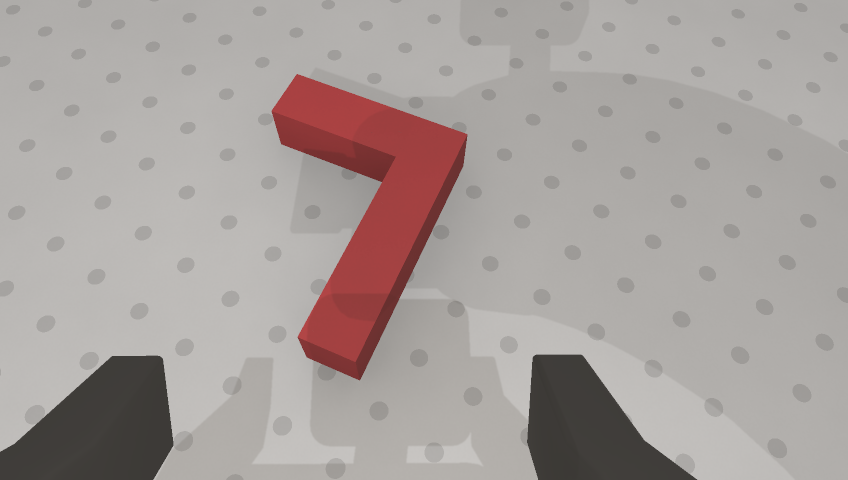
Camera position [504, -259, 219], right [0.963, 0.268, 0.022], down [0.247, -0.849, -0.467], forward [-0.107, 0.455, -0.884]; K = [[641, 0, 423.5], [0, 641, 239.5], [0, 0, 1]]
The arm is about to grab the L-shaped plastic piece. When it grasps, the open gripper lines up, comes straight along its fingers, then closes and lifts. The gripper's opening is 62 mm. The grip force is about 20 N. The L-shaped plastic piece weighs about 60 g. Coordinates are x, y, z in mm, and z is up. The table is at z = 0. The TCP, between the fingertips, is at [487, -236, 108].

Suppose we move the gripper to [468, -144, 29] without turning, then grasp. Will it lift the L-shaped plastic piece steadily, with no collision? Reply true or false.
false

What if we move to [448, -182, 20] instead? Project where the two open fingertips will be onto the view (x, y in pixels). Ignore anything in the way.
[219, 279] and [404, 279]

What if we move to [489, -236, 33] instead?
[264, 470] and [490, 469]

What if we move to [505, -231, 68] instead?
[311, 447] and [583, 445]

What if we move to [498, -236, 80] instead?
[263, 450] and [561, 448]

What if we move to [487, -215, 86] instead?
[244, 335] and [531, 334]

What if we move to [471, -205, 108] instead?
[163, 227] and [479, 227]
